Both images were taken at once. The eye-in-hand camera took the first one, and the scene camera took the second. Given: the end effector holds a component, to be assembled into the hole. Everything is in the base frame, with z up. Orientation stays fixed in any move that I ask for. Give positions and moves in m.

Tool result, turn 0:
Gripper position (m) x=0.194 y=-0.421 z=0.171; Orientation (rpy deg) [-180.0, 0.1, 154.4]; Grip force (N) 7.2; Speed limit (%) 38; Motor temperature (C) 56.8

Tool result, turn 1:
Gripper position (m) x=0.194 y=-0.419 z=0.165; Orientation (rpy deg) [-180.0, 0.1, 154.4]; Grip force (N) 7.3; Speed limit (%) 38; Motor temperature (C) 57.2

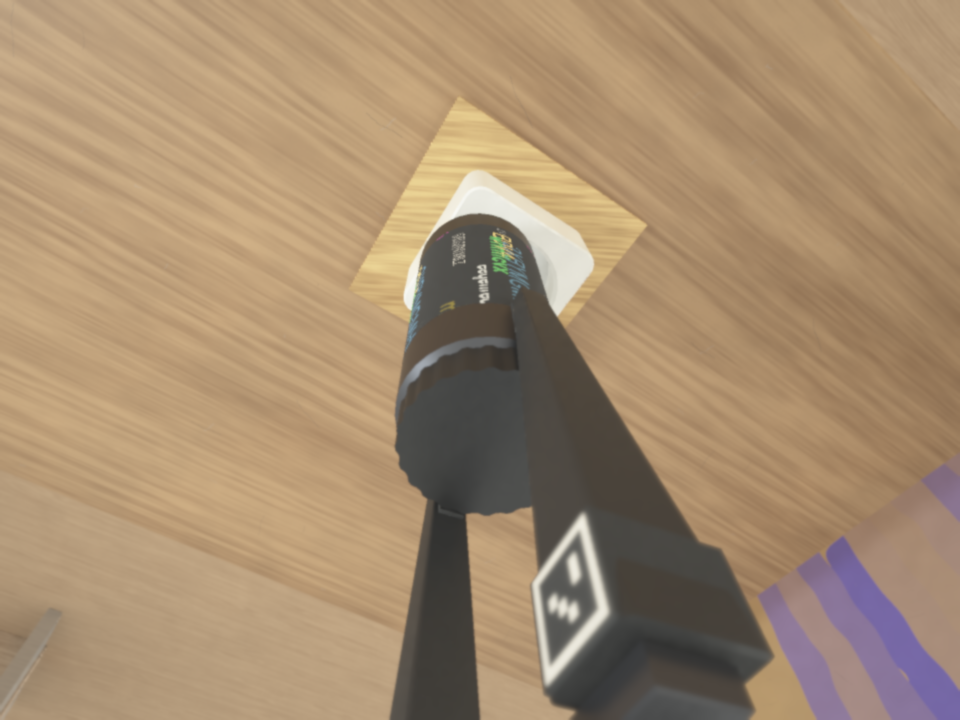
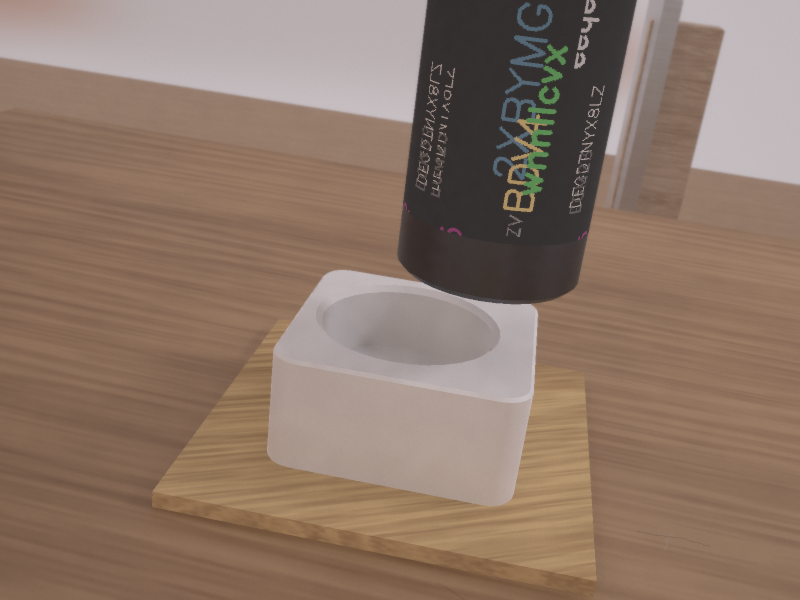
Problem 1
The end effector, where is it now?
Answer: x=0.194 y=-0.419 z=0.165
